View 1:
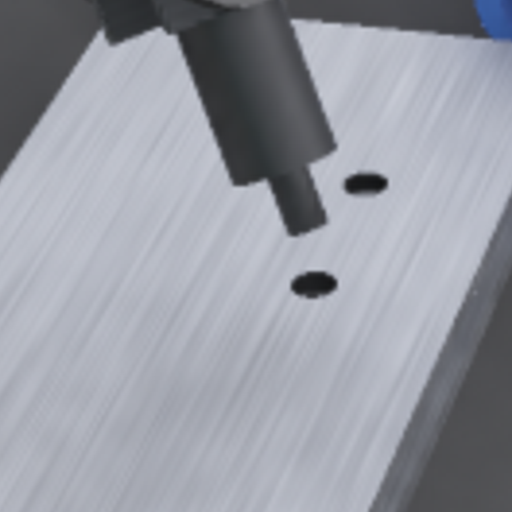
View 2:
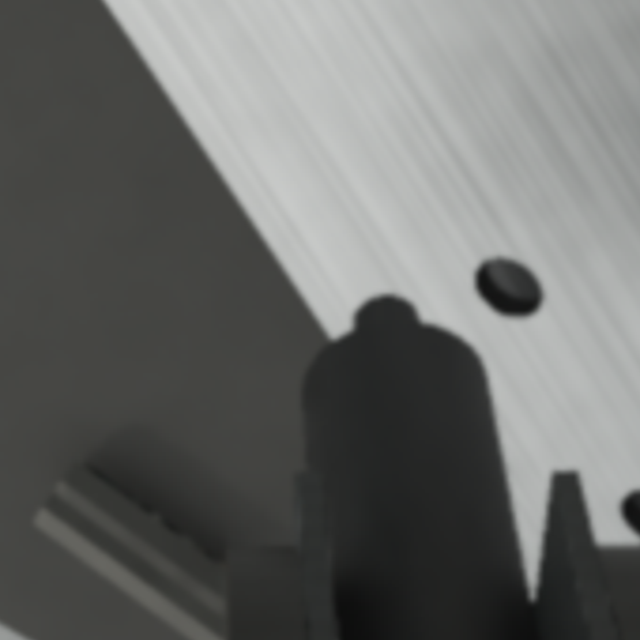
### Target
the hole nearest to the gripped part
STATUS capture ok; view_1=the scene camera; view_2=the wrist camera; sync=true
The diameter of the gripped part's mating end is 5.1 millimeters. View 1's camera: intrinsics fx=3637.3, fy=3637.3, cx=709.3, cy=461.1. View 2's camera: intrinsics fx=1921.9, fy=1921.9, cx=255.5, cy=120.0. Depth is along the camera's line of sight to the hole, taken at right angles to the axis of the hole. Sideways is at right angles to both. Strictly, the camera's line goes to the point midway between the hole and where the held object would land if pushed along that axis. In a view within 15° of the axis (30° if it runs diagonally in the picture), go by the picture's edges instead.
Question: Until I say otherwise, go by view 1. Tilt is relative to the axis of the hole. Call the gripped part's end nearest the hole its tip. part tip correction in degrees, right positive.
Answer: -16

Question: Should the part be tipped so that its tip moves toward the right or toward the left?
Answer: Its tip should move toward the left.

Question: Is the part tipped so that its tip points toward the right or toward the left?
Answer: Its tip points toward the right.

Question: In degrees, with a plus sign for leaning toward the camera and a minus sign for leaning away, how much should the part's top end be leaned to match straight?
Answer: +24°

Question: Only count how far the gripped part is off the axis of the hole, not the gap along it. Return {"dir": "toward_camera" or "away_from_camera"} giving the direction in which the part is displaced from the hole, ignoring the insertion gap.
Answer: {"dir": "toward_camera"}

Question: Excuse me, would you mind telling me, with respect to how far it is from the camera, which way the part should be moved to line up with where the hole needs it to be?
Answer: Farther from the camera
